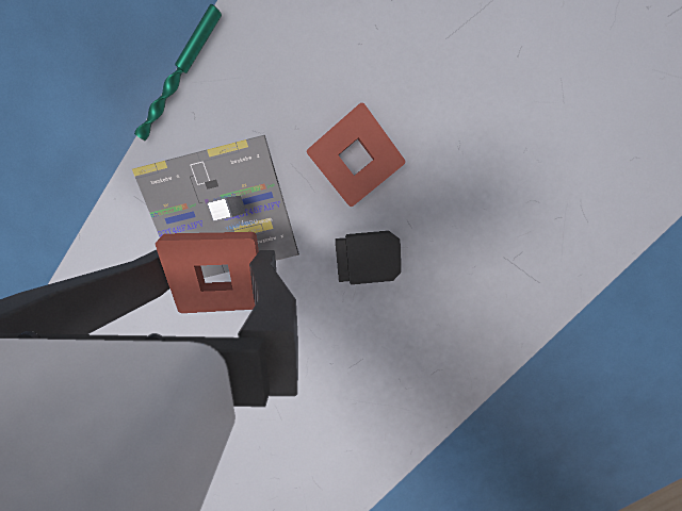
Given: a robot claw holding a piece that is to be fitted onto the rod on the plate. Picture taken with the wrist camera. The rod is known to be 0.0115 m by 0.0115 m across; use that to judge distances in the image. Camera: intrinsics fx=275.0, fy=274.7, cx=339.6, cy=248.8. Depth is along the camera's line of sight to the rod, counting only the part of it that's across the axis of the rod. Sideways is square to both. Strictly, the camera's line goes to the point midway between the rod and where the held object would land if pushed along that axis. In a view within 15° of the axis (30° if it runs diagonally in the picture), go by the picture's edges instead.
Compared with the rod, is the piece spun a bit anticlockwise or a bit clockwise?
clockwise
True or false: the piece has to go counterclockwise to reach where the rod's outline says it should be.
True.
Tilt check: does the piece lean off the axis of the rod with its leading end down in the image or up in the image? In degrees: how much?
18° up
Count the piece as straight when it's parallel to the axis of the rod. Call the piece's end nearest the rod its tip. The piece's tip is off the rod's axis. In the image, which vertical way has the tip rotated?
Up
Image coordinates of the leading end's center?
[217, 269]
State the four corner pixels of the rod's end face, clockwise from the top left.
[207, 203], [224, 199], [230, 216], [213, 220]
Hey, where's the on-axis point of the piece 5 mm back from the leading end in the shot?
[215, 275]
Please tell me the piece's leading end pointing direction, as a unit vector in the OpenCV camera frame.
[-0.12, -0.50, 0.86]
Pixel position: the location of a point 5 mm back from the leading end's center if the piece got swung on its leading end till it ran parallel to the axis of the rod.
[214, 272]
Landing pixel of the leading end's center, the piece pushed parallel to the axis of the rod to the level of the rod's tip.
[228, 261]
